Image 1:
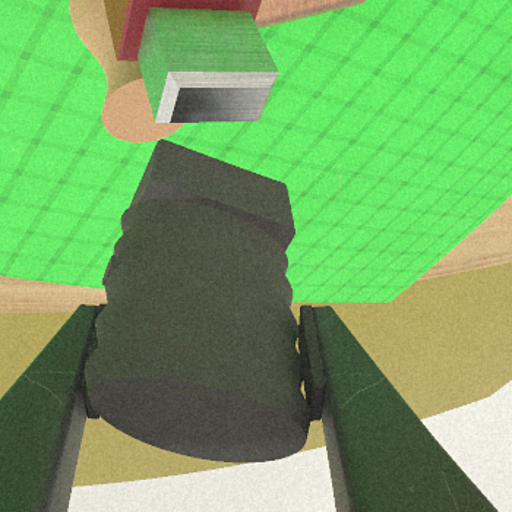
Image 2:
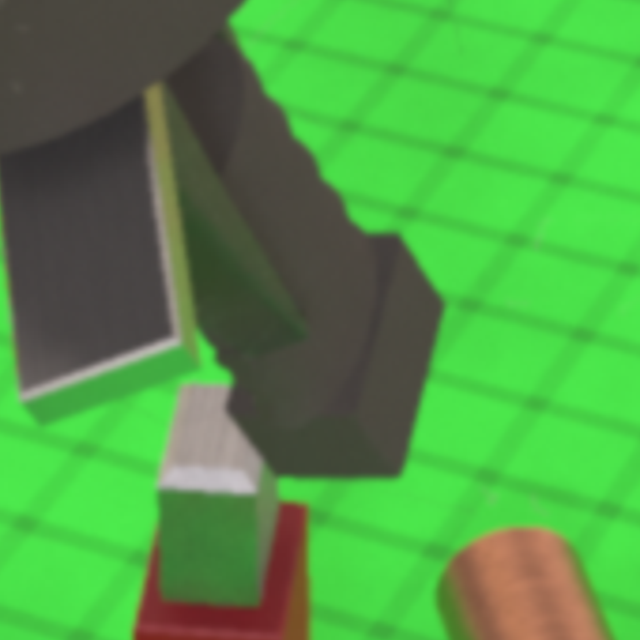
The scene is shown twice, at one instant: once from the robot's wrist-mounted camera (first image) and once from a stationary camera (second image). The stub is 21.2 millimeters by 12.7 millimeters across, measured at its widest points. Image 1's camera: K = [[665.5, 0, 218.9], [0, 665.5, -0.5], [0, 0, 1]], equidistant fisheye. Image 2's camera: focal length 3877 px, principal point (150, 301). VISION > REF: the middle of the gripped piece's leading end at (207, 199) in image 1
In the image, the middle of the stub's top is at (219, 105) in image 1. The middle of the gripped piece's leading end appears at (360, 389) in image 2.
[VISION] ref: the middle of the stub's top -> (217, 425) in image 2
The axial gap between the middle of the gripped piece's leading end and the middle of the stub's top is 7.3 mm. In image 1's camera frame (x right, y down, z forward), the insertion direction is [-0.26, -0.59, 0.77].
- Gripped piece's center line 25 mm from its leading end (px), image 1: (204, 277)
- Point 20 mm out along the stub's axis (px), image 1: (252, 191)
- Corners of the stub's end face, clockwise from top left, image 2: (193, 382), (259, 387), (242, 470), (173, 465)
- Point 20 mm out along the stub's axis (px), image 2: (213, 299)
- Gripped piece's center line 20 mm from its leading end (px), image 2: (300, 304)
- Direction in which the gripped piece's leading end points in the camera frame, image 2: [0.41, 0.53, 0.74]
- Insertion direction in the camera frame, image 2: [0.04, 0.80, 0.59]
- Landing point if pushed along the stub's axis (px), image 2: (360, 434)
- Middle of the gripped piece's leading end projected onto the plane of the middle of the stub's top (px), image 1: (198, 170)

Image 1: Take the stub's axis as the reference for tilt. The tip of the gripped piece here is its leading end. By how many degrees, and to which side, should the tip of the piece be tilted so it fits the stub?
9° to the left

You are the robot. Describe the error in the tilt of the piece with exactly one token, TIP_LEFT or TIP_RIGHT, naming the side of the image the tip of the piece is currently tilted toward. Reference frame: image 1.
TIP_RIGHT

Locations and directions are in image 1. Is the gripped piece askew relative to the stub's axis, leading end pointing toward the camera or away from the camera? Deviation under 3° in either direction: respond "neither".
Away

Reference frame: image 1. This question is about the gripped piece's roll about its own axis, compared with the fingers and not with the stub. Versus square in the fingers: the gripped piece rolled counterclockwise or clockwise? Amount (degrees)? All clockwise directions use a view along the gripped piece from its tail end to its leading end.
23° clockwise

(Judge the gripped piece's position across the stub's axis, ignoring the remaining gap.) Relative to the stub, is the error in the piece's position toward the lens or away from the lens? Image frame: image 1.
Away from the lens

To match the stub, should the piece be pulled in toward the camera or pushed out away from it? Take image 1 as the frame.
Pulled in

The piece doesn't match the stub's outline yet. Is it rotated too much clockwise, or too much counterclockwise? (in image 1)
It's rotated too much clockwise.

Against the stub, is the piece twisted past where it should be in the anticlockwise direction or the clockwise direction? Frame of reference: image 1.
clockwise
